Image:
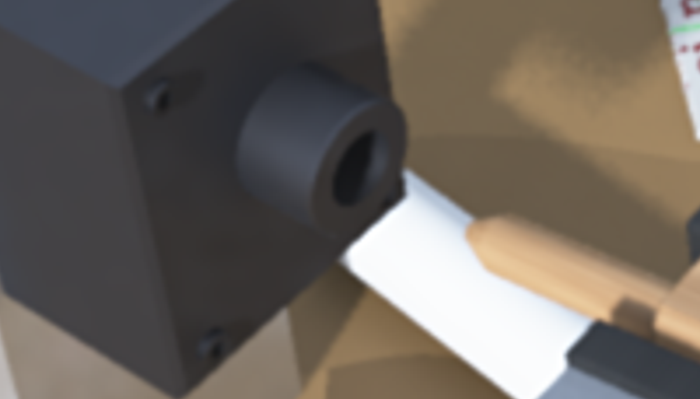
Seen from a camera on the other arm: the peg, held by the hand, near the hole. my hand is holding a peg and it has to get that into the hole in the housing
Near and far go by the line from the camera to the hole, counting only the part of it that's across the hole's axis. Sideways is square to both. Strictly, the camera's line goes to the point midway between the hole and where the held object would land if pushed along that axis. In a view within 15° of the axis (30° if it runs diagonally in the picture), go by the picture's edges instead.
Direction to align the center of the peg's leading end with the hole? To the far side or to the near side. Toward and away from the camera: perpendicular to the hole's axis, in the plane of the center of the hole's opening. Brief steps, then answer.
Leading end at [471, 231], hole at [360, 168]
Gap along the axis ≈ 9.3 mm
Pushed straight in, it lands at [410, 198]
Its miss has a component of 58.4 px to the far side
Scale that way ≈ 4.55 px/mm
Offset = 58.4 / 4.55 = 12.8 mm
So: Near side
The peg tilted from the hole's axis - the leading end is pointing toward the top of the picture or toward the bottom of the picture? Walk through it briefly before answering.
Leading end at [471, 231]
30 mm back along its center line: [681, 323]
If it were straight, that would be at [678, 342]
The difference has a component of 18.6 px toward the top of the picture
At about 9.17 px/mm, that's 18.6 / 9.17 = 2.0 mm
Its tail end leans asin(2.0 / 30) = 4° that way, so its leading end points toward the bottom of the picture
So: Down
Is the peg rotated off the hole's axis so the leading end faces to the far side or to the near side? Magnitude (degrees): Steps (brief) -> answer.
Leading end at [471, 231]
30 mm back along its center line: [681, 323]
If it were straight, that would be at [678, 342]
The difference has a component of 5.2 px to the near side
At about 3.86 px/mm, that's 5.2 / 3.86 = 1.3 mm
Its tail end leans asin(1.3 / 30) = 2° that way, so its leading end points to the far side
So: 2° to the far side
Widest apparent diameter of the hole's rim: 85 px
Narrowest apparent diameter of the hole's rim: 45 px
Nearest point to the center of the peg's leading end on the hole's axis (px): [422, 201]
